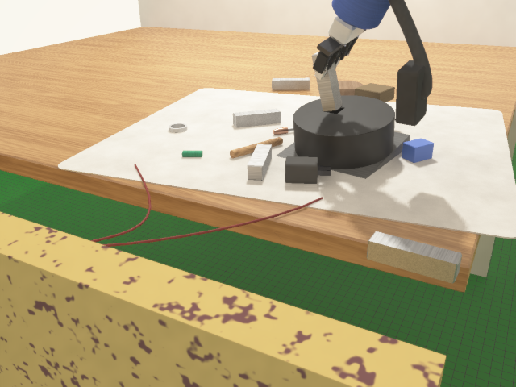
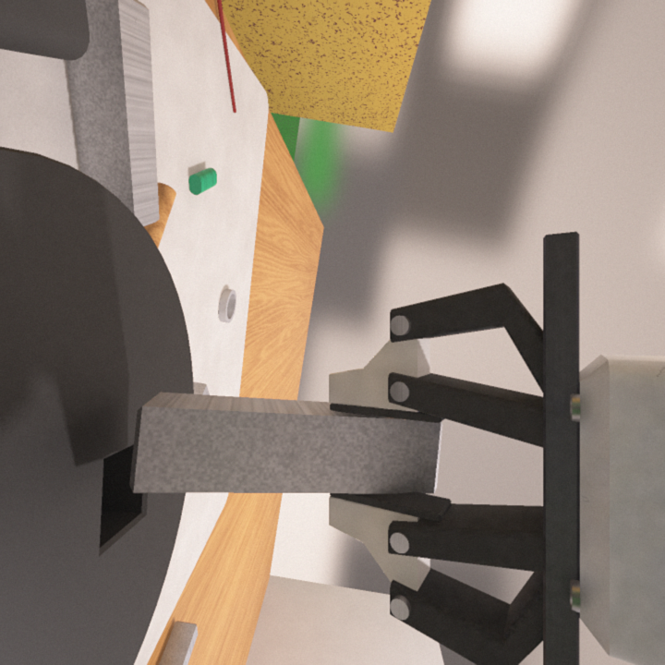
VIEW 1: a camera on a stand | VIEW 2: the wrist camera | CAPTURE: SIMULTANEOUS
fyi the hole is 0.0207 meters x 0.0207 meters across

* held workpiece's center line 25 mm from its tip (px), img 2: (249, 440)
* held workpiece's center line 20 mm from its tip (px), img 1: (330, 94)
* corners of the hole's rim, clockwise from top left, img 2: (106, 459), (148, 438), (145, 512), (101, 550)
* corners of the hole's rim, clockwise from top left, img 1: (322, 111), (330, 105), (344, 107), (336, 113)
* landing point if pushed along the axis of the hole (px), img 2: (112, 436)
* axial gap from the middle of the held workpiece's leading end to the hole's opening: 7.1 mm
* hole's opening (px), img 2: (127, 488)
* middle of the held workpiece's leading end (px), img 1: (333, 109)
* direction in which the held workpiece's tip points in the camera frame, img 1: [0.25, 0.91, 0.34]
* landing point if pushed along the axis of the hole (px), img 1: (333, 114)
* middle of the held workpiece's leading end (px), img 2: (142, 437)
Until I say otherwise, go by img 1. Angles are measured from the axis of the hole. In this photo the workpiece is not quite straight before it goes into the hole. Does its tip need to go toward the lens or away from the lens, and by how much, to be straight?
Away from the lens, 10°
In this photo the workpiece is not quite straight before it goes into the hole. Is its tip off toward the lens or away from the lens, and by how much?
Toward the lens, 10°
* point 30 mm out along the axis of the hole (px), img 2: (244, 492)
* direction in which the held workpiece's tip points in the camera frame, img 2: [-0.97, -0.10, -0.23]
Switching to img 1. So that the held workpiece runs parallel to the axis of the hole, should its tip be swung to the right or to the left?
left
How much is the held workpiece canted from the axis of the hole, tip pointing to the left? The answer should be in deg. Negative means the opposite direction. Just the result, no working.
-10
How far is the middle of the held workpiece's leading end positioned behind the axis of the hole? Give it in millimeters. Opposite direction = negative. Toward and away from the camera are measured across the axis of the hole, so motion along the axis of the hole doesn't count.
-17.1
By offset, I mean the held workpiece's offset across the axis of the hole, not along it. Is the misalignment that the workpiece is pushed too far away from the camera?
No
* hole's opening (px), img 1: (333, 109)
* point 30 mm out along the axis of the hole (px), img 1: (333, 87)
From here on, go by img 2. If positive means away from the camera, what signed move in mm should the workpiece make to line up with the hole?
+12.1 mm
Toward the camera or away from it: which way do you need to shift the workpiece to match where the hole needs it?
Away
